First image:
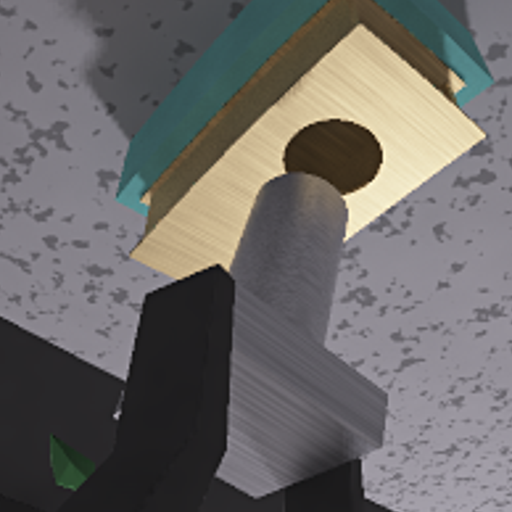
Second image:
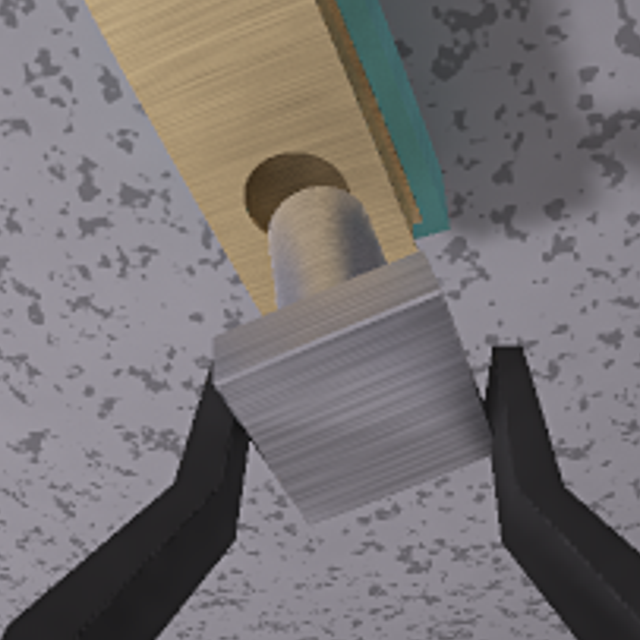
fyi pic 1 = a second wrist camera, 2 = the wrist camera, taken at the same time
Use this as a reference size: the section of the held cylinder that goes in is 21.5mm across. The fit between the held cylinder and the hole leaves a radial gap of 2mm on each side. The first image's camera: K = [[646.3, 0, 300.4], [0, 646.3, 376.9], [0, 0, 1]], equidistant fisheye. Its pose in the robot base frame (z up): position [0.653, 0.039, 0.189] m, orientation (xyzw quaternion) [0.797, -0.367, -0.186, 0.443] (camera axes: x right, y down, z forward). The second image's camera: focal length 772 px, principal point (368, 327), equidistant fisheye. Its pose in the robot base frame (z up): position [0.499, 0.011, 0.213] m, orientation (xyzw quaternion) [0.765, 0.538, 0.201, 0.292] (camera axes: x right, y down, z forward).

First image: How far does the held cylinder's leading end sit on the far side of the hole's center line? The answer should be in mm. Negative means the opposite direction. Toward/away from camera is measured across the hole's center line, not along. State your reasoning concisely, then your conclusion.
The first image: tip at (302, 207), hole at (333, 159)
The second image: tip at (319, 229), hole at (296, 199)
Let g be the gap along the axis, d the offset away from the first image's camera, and s the offset to the right in the first image
s ≈ -8.1 mm
In the first image it looks 10.1 mm out along the axis: 0.62 g + 0.78 d + 0.03 s = 10.1
In the second image it looks 5.5 mm across the axis (right is positive): -0.97 d - 0.24 s = 5.5
Solving: g = 21.3 mm, d = -3.7 mm
So: -3.7
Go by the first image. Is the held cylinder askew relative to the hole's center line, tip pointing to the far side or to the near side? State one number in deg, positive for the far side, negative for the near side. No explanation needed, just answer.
6
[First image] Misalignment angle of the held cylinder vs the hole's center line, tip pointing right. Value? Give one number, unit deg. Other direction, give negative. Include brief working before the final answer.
Tip at (302, 207)
50 mm back along its center line: (255, 379)
If it were straight, that would be at (310, 397)
The difference has a component of 52.8 px left
At about 5.64 px/mm, that's 52.8 / 5.64 = 9.4 mm
Its rear end leans asin(9.4 / 50) = 11° that way, so its tip points right
So: 11
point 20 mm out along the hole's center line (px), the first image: (338, 212)
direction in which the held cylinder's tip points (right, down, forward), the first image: [0.17, -0.78, 0.61]
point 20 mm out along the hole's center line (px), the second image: (289, 248)
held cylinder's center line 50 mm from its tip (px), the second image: (356, 374)
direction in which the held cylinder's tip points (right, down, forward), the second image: [-0.17, -0.55, 0.82]
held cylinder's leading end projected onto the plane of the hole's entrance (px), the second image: (324, 177)
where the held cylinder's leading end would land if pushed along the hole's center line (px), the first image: (299, 150)
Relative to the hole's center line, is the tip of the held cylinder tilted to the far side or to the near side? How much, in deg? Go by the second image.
far side, 9°
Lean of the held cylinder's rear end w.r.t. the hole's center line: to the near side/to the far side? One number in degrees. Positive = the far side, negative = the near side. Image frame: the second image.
-9
